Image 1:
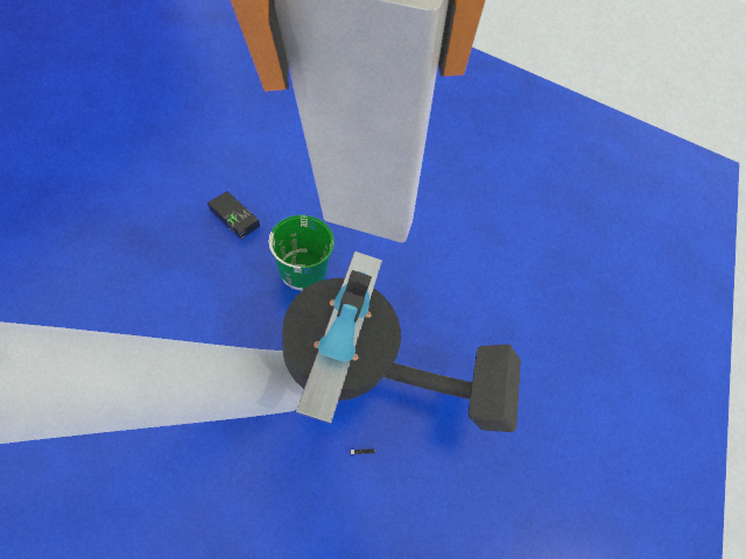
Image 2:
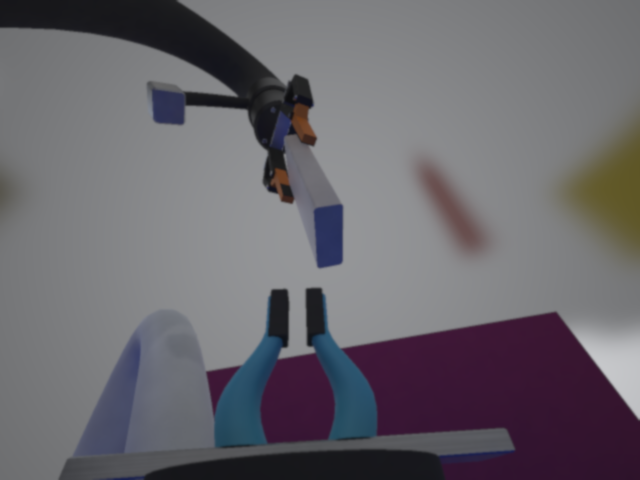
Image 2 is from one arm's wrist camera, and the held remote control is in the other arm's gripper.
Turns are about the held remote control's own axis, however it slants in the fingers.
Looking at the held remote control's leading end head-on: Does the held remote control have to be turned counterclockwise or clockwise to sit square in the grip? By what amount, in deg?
Clockwise, 24 deg

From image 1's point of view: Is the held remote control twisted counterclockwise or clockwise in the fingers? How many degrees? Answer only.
Clockwise, 24 deg

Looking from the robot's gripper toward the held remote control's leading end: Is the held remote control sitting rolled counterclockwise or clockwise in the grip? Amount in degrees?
Clockwise, 24 deg

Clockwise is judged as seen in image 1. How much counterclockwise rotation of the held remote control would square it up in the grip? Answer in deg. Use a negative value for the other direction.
24
